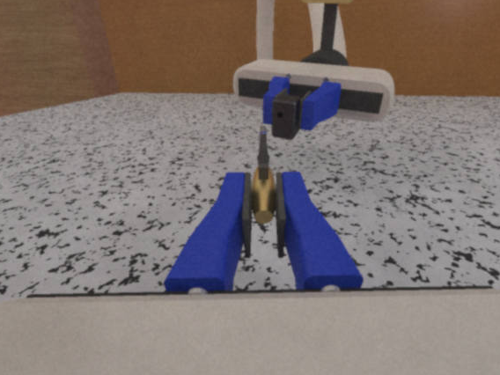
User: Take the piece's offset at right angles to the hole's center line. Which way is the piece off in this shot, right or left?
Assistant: It's off to the left.
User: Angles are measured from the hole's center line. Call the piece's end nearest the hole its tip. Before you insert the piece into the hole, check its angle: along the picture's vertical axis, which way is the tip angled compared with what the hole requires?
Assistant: Up
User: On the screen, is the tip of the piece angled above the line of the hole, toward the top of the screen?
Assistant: Yes
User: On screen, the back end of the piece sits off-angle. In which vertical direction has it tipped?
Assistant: Down
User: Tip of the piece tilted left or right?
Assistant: Left
